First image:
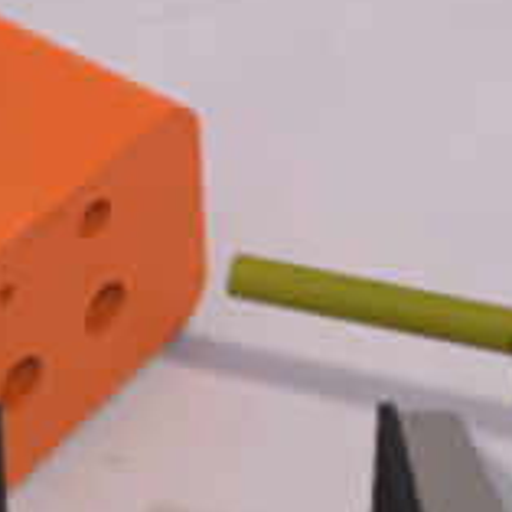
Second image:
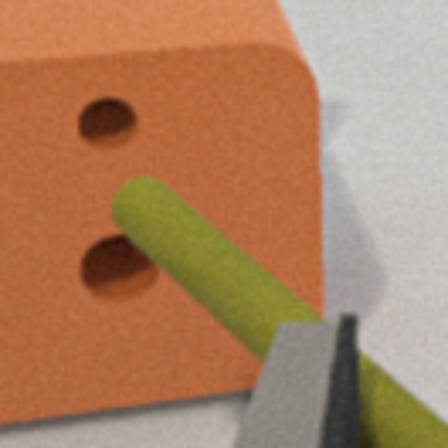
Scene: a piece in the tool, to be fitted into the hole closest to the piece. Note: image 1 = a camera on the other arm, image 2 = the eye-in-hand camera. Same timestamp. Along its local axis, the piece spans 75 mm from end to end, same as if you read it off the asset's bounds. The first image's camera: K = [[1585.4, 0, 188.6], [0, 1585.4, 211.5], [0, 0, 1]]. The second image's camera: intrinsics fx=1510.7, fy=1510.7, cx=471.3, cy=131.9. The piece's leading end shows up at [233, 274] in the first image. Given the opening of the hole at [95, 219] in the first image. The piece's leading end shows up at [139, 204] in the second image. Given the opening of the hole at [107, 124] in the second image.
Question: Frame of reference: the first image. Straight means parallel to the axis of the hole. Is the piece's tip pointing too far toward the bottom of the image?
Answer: Yes
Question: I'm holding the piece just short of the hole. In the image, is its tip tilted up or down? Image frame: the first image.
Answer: Down
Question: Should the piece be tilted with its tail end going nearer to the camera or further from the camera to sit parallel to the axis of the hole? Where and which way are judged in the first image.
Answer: nearer
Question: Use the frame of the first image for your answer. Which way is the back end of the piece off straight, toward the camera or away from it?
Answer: Away from the camera, by 12°.
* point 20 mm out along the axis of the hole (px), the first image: [194, 274]
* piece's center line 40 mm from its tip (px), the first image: [501, 329]
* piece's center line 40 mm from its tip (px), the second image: [333, 377]
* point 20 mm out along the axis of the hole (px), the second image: [119, 198]
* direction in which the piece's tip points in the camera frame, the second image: [-0.59, -0.35, 0.73]
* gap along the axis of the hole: 26.1 mm
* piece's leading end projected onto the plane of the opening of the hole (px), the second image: [121, 106]
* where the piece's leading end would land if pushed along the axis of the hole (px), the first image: [102, 203]
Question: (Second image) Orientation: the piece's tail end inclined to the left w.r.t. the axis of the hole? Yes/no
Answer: no
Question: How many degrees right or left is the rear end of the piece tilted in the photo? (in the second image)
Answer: 20° right.
